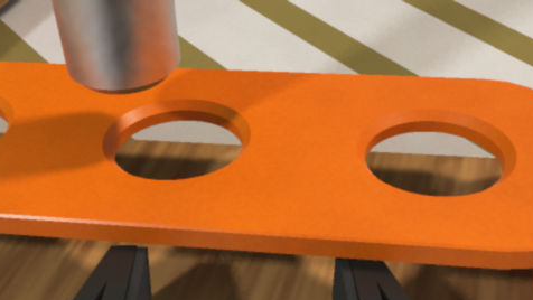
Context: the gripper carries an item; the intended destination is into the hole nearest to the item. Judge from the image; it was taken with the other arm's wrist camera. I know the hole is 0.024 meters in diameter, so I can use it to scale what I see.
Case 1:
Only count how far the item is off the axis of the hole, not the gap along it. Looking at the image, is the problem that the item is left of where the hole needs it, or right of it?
It's left of it.

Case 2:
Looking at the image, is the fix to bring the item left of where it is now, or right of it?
The fix is to bring it right.

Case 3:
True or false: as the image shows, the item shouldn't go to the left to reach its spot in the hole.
True

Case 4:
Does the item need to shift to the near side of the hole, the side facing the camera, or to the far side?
near

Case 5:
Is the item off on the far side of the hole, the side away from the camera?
Yes

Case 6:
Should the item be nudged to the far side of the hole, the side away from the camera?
No
